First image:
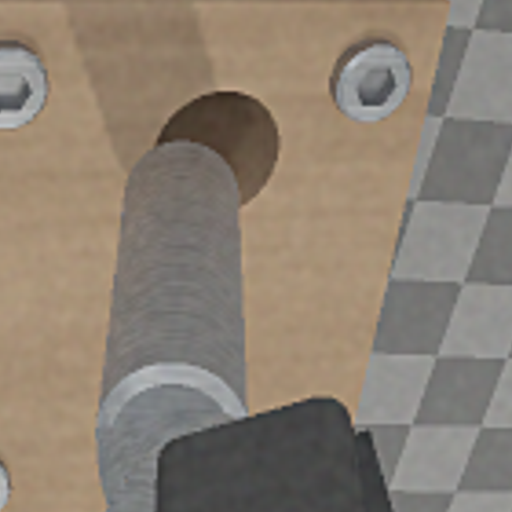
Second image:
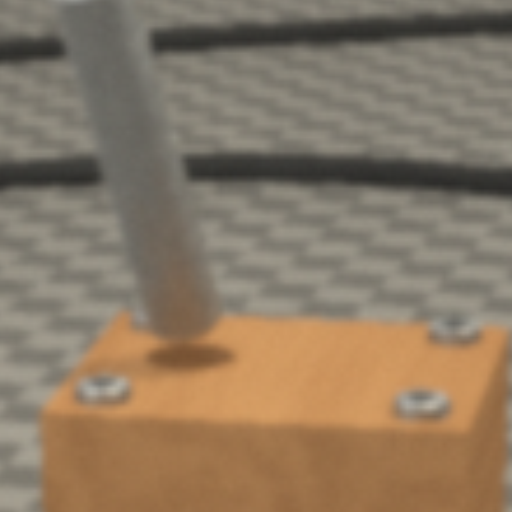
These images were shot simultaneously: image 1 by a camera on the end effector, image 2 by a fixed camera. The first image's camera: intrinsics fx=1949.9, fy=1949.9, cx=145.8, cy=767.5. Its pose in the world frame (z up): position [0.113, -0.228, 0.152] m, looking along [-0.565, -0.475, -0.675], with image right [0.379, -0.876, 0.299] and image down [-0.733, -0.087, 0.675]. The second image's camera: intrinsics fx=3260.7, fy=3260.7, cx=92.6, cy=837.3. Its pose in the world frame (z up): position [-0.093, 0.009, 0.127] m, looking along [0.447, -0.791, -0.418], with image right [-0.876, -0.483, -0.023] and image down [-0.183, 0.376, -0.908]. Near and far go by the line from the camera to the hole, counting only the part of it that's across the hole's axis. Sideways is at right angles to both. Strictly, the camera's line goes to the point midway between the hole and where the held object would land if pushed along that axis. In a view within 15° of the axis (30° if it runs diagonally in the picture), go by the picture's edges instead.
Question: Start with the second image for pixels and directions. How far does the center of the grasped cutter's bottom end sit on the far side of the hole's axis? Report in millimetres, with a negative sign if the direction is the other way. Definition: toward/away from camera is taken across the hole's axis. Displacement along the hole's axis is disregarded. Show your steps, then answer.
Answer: The second image: leading end at (187, 324), hole at (190, 356)
The first image: leading end at (181, 195), hole at (215, 156)
Let g be the gap along the axis, d the offset away from the second image's camera, and s the offset to the right in the second image
s ≈ -0.3 mm
In the second image it looks 3.4 mm out along the axis: 0.96 g + 0.28 d = 3.4
In the first image it looks -3.6 mm across the axis (right is positive): 0.88 d - 0.48 s = -3.6
Solving: g = 4.8 mm, d = -4.3 mm
=> -4.3
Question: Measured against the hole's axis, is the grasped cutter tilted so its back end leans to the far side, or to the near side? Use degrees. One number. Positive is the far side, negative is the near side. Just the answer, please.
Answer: -18
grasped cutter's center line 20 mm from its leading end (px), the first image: (177, 292)
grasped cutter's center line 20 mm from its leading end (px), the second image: (142, 166)
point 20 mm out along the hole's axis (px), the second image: (188, 174)
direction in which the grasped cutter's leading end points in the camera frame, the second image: [0.25, 0.71, 0.66]
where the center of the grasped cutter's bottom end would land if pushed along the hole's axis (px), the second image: (187, 367)
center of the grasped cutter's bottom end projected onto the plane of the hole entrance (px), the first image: (161, 164)
